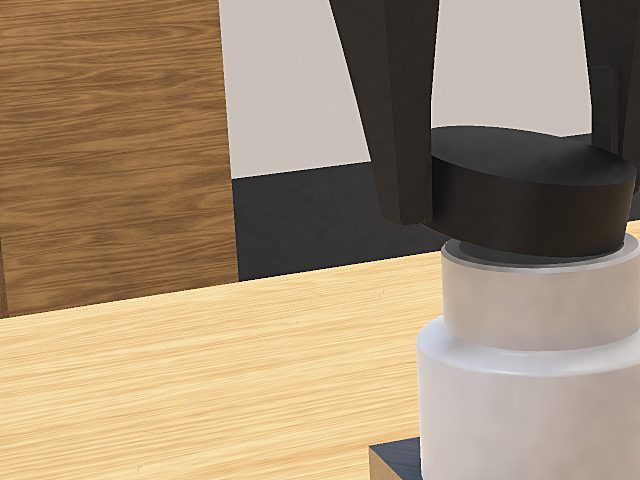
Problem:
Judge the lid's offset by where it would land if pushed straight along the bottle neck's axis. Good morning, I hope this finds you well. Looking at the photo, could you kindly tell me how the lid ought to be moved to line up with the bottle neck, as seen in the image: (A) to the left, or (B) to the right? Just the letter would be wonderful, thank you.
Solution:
B
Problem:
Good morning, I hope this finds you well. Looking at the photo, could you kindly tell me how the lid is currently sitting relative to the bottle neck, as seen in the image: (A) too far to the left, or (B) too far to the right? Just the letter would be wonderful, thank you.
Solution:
A
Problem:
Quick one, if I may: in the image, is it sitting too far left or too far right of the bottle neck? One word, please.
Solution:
left
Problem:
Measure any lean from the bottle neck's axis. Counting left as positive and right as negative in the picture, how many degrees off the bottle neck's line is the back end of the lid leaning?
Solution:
-10°
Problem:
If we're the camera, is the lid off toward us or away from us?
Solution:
away from us
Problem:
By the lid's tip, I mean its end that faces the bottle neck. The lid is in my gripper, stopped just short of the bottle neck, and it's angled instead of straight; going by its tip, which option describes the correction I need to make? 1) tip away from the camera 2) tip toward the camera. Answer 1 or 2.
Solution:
2
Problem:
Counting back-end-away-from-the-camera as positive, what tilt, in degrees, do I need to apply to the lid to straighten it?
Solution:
3 degrees
